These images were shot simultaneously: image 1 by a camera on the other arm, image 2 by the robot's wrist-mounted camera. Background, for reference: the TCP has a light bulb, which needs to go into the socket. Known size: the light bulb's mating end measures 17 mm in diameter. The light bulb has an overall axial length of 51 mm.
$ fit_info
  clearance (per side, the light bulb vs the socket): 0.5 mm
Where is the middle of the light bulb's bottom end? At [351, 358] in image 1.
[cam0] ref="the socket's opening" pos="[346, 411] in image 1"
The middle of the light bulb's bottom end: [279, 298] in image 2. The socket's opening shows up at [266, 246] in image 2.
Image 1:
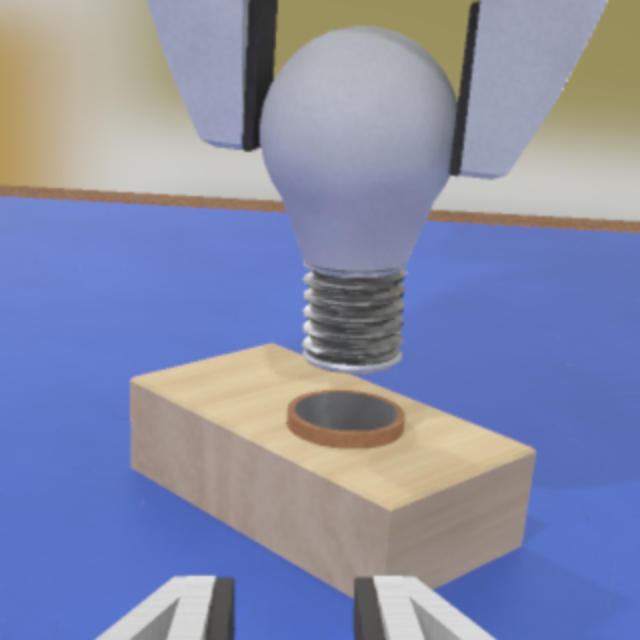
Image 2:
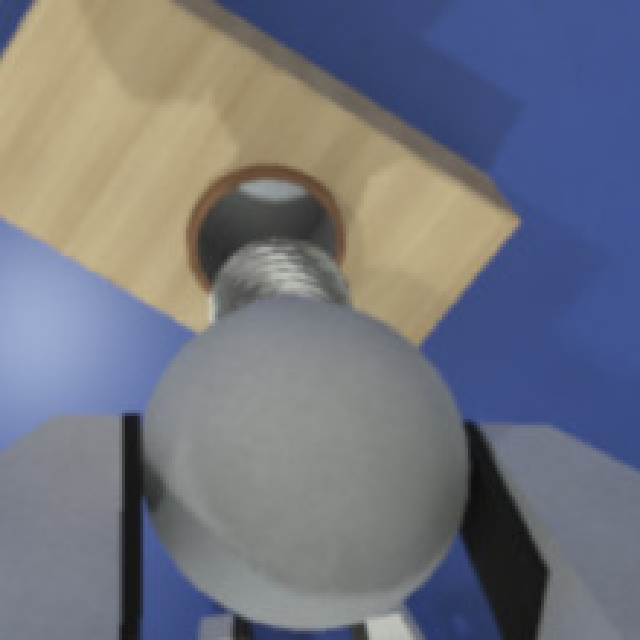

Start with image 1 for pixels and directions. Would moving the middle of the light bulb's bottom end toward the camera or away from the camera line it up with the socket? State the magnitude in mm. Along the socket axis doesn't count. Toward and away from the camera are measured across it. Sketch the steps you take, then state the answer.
Image 1: leading end at [351, 358], socket at [346, 411]
Image 2: leading end at [279, 298], socket at [266, 246]
Let g be the gap along the axis, d the offset away from image 1's camera, and s the offset to the right in image 1
s ≈ 0.3 mm
In image 1 it looks 8.8 mm out along the axis: 0.93 g + 0.37 d = 8.8
In image 2 it looks 6.6 mm out along the axis: 0.39 g - 0.92 d + 0.03 s = 6.6
Solving: g = 10.5 mm, d = -2.7 mm
So: Away, 2.7 mm
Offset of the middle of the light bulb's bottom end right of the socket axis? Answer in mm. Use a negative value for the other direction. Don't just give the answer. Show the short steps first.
Leading end at [351, 358], socket at [346, 411]
Gap along the axis ≈ 10.6 mm
Pushed straight in, it lands at [347, 416]
Its miss has a component of 1.9 px right
Scale that way ≈ 5.8 px/mm
Offset = 1.9 / 5.8 = 0.3 mm
So: 0.3
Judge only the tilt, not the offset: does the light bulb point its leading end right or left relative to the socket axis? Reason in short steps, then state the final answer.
Leading end at [351, 358]
50 mm back along its center line: [363, 36]
If it were straight, that would be at [375, 36]
The difference has a component of 11.8 px left
At about 6.78 px/mm, that's 11.8 / 6.78 = 1.7 mm
Its tail end leans asin(1.7 / 50) = 2° that way, so its leading end points right
So: Right
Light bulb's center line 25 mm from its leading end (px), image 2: [292, 401]
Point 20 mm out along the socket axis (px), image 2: [280, 313]
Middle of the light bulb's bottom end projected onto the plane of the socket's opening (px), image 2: [271, 264]
